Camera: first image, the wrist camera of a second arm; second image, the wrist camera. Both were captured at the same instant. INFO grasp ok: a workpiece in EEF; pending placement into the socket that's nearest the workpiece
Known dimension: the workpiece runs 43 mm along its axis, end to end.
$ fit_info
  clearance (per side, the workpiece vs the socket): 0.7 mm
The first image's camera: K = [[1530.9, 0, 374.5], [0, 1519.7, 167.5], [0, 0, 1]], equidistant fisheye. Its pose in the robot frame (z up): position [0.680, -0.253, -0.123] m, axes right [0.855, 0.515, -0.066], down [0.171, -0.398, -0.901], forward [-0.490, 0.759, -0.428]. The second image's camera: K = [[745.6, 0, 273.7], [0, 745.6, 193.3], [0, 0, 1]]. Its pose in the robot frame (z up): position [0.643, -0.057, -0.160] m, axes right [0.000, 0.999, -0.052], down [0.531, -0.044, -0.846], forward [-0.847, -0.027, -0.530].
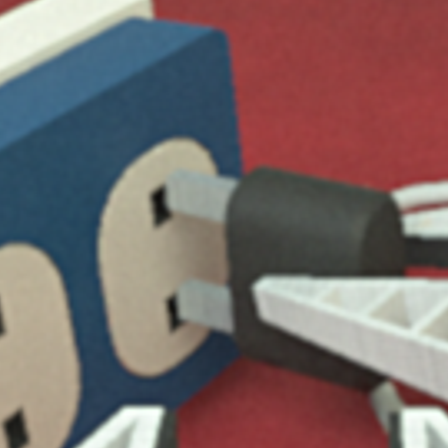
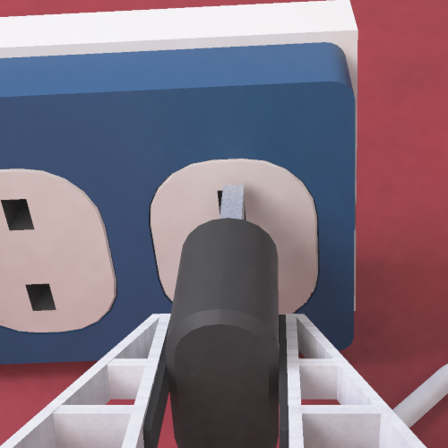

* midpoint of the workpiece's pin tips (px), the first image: (177, 243)
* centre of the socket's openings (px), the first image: (168, 259)
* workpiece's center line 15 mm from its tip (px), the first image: (245, 261)
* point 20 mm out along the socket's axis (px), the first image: (258, 282)
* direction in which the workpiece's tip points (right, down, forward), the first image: [-0.86, -0.18, 0.49]
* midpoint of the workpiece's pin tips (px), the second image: (235, 241)
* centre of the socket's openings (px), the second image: (236, 249)
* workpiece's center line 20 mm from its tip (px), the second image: (230, 305)
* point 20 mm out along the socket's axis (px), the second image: (231, 311)
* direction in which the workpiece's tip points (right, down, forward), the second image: [0.00, -0.54, 0.84]
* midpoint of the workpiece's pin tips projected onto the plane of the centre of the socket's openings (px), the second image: (236, 234)
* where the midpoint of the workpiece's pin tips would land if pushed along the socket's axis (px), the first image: (166, 241)
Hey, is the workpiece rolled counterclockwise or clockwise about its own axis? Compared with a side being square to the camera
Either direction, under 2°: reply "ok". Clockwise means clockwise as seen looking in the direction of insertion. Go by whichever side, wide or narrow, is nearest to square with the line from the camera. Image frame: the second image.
counterclockwise
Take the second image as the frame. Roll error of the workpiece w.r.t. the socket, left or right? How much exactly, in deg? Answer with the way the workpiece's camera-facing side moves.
3° right
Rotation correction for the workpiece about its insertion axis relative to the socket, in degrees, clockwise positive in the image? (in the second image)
-3
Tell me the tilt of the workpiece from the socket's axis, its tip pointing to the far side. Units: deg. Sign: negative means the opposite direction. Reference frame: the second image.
0
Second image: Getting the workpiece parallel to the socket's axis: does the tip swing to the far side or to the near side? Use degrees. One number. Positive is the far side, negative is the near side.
0
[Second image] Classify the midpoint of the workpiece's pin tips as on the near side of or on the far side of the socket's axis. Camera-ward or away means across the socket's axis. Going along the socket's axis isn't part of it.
near side
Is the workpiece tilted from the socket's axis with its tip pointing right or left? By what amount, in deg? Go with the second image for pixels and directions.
0°
